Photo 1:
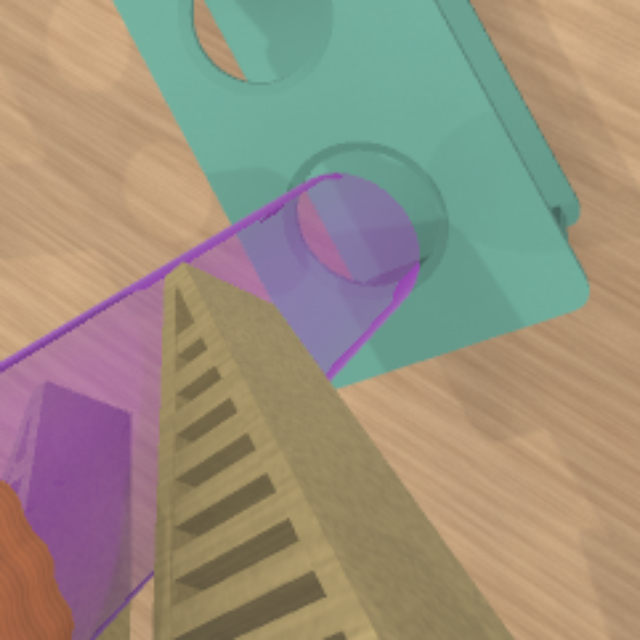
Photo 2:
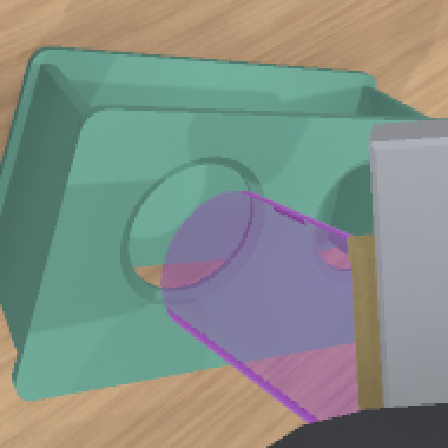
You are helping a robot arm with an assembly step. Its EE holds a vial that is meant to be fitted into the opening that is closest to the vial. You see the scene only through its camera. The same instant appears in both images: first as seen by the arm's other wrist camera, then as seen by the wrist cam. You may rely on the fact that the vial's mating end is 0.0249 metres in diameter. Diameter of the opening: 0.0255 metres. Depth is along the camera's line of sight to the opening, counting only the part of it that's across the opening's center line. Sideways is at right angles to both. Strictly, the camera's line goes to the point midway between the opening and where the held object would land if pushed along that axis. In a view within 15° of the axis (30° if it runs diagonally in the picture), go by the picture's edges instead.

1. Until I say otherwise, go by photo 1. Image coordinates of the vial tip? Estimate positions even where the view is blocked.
(347, 244)

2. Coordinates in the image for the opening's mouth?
(362, 221)

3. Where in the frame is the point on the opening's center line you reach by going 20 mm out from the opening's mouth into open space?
(338, 260)

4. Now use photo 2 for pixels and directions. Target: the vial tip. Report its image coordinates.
(222, 258)

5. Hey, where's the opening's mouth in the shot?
(197, 230)

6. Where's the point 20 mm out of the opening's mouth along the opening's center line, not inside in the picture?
(238, 278)

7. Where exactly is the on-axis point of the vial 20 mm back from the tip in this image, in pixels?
(282, 293)

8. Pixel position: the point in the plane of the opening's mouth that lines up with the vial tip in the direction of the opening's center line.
(197, 229)

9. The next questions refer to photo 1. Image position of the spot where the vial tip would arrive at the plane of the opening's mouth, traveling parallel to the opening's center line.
(362, 221)

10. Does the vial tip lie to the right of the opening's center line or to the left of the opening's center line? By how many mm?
0.1 mm left
